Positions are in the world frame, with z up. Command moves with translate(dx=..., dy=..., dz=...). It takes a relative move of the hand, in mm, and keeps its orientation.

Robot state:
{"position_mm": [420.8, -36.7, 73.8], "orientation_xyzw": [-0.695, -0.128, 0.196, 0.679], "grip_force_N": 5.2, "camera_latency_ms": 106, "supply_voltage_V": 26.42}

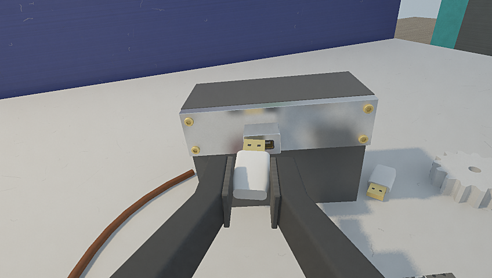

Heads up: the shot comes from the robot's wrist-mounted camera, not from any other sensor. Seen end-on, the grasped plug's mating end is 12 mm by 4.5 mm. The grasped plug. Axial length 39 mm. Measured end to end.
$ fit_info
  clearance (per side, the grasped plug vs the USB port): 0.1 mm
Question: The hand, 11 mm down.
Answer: translate(dx=0.0, dy=0.0, dz=-11.0)
